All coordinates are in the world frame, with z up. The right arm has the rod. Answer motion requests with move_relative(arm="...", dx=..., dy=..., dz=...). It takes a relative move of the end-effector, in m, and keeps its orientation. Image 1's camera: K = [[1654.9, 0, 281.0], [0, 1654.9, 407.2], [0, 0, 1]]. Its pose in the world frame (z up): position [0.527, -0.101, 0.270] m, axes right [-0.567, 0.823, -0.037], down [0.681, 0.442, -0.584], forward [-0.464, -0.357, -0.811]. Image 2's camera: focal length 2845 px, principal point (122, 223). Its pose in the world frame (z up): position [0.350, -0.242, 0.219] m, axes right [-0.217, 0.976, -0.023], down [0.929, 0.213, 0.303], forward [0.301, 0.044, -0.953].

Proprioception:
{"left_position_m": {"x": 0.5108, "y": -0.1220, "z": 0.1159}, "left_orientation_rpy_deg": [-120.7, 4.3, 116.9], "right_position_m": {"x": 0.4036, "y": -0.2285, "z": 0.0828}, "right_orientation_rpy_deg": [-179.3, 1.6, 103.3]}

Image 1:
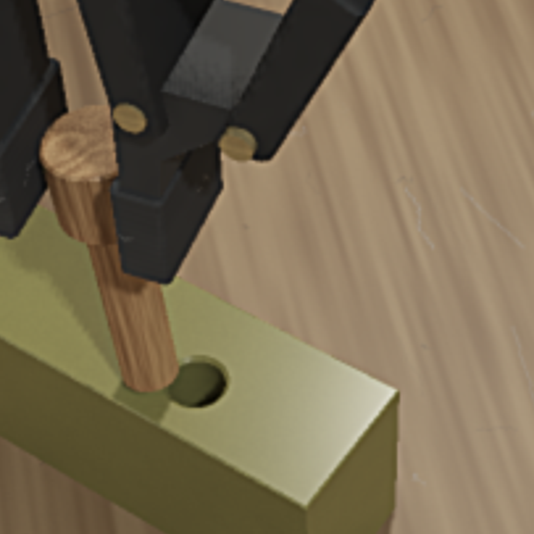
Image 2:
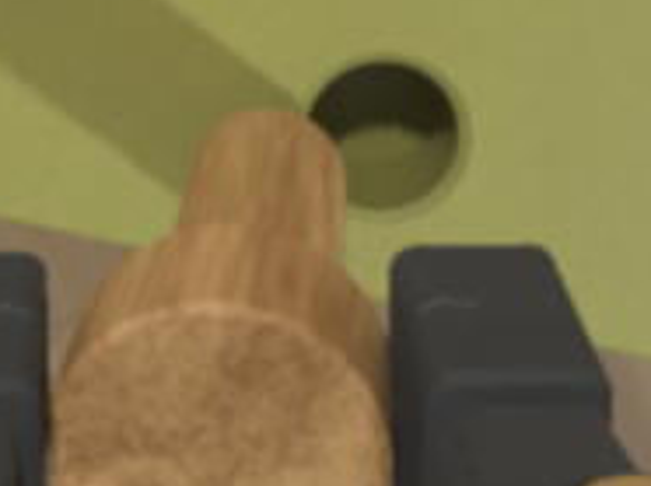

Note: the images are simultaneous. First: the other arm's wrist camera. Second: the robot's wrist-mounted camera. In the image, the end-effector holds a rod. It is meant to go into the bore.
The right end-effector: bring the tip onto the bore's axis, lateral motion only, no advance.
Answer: move_relative(arm="right", dx=-0.0038, dy=0.0069, dz=0.0000)
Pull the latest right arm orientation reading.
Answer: [-179.3, 1.6, 103.3]
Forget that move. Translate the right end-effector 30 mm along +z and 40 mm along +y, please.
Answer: move_relative(arm="right", dx=0.0000, dy=0.0400, dz=0.0300)
